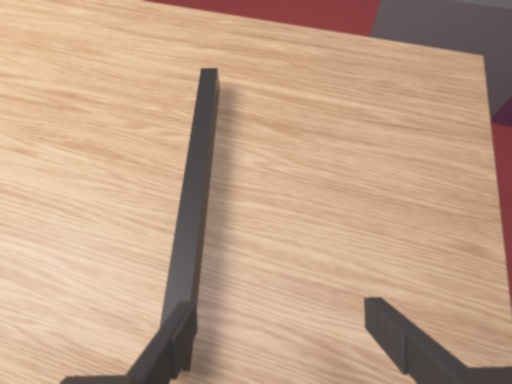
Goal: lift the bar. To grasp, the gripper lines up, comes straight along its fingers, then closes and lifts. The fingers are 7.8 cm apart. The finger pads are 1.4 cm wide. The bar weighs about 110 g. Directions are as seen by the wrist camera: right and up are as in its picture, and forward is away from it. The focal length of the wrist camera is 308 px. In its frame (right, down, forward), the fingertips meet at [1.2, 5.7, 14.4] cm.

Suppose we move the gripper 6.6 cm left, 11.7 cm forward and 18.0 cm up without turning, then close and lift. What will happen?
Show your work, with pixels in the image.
Open fingertips: [145, 47] and [238, 45]
Their height above the table: 7.5 cm
Way in: clear.
Between the pads: nothing. They close 5.4 cm short of it.
Answer: The fingers miss it, and close on air.
